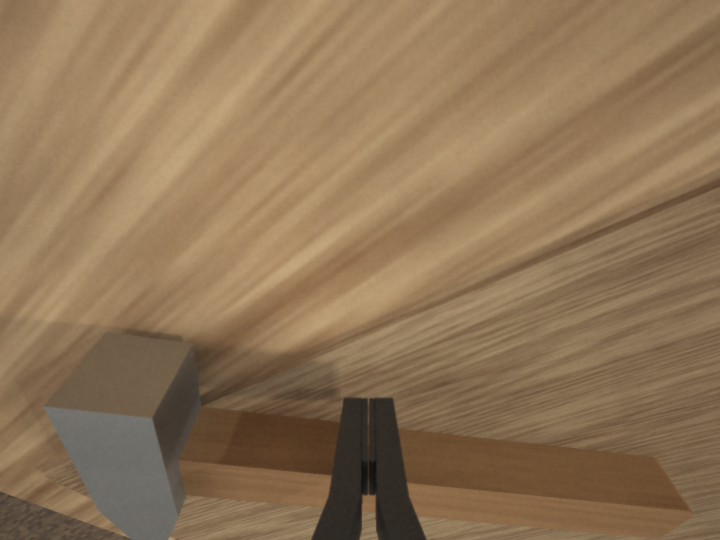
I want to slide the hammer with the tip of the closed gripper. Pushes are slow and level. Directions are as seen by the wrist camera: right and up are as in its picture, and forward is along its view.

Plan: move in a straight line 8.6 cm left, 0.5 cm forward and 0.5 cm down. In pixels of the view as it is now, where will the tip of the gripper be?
(83, 427)

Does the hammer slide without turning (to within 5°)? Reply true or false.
false
